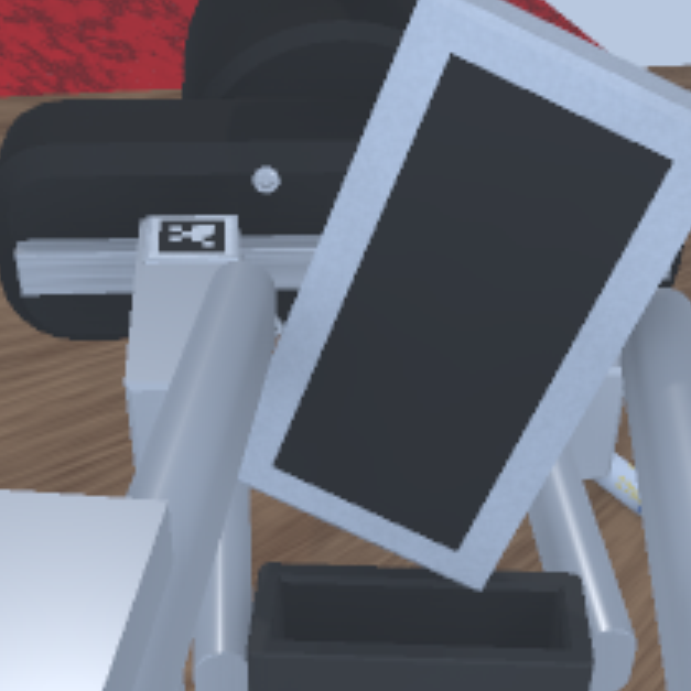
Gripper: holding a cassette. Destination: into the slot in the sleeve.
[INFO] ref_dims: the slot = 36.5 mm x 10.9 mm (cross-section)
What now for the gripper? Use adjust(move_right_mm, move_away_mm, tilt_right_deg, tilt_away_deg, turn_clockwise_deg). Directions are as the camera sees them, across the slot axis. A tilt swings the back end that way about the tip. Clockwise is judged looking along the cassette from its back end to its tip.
adjust(8.6, -8.2, -20, -2, -11)
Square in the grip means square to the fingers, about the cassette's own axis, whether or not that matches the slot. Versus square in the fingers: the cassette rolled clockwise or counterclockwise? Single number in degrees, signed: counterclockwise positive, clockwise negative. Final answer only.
-8
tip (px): (358, 517)
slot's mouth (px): (421, 610)
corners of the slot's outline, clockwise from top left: (283, 578), (558, 587), (565, 645), (275, 635)
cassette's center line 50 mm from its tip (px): (523, 182)
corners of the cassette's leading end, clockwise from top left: (250, 448), (479, 554), (470, 588), (232, 479)
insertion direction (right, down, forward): [-0.04, 0.81, 0.58]
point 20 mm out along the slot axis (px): (428, 487)
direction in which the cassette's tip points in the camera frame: [-0.39, 0.77, 0.51]
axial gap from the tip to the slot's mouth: 0.84 cm
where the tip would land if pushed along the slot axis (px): (357, 566)
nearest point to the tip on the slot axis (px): (424, 561)
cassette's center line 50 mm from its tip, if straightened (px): (366, 154)
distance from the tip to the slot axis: 1.19 cm
